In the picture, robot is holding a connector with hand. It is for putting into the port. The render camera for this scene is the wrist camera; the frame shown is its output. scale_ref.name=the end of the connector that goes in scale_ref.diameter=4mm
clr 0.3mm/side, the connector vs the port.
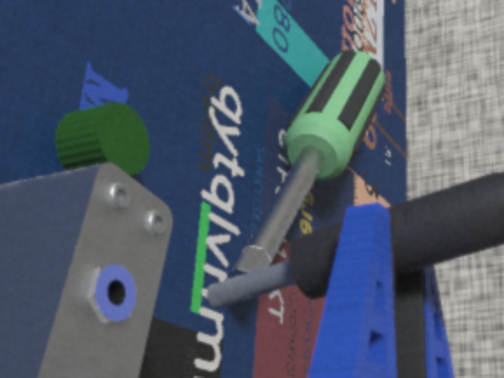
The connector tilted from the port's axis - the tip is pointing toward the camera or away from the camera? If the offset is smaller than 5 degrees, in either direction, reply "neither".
neither
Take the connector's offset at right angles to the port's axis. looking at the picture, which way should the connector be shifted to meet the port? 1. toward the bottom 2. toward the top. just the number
2
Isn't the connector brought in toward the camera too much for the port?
Yes
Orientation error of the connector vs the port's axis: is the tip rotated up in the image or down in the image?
down
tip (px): (212, 297)
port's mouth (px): (116, 292)
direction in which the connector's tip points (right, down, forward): [-0.90, 0.29, 0.33]
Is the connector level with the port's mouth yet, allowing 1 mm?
no
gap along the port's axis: 20 mm
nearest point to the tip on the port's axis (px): (216, 279)
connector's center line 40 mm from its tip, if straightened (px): (448, 267)
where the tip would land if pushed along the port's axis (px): (110, 310)
